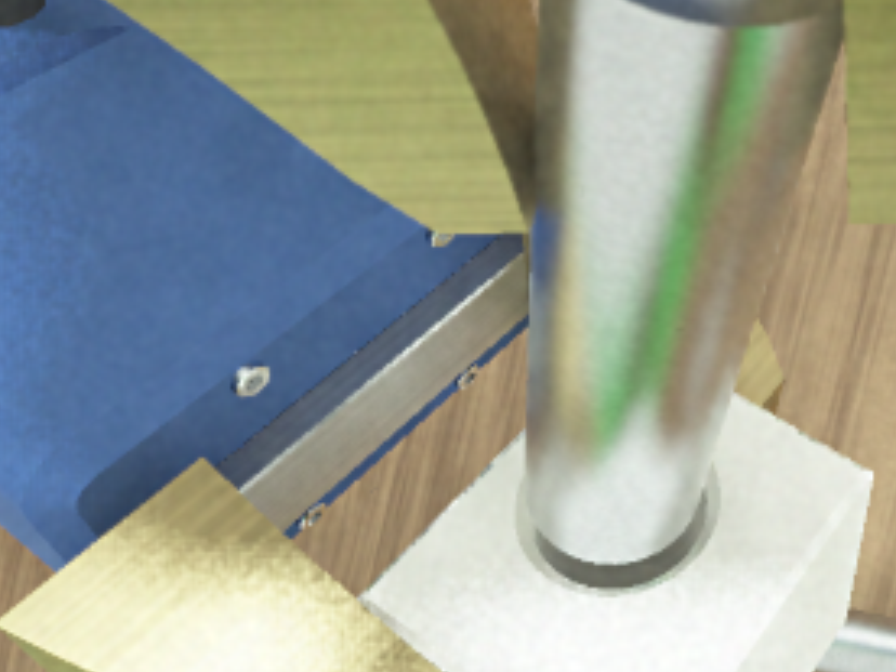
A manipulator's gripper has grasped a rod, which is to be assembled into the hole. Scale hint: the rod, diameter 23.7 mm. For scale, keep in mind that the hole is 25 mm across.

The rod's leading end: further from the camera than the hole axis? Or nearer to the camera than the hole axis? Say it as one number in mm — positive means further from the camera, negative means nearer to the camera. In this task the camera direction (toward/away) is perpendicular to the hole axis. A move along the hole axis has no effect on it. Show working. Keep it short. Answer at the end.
Tip at [614, 480], hole at [619, 500]
Gap along the axis ≈ 9.6 mm
Pushed straight in, it lands at [619, 514]
Its miss has a component of 13.6 px nearer to the camera
Scale that way ≈ 6.21 px/mm
Offset = 13.6 / 6.21 = 2.2 mm
So: -2.2
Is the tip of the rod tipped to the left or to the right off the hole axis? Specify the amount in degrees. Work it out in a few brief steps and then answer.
Tip at [614, 480]
50 mm back along its center line: [651, 266]
If it were straight, that would be at [580, 231]
The difference has a component of 64.3 px to the right
At about 9.96 px/mm, that's 64.3 / 9.96 = 6.5 mm
Its tail end leans asin(6.5 / 50) = 7° that way, so its tip points to the left
So: left, 7°
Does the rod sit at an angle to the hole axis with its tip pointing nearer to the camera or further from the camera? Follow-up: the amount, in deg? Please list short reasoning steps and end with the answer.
Tip at [614, 480]
50 mm back along its center line: [651, 266]
If it were straight, that would be at [580, 231]
The difference has a component of 39.3 px nearer to the camera
At about 7.24 px/mm, that's 39.3 / 7.24 = 5.4 mm
Its tail end leans asin(5.4 / 50) = 6° that way, so its tip points further from the camera
So: further, 6°
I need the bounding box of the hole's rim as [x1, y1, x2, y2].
[529, 426, 706, 582]
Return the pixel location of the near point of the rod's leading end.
[624, 563]
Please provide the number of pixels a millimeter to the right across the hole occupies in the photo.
7.2
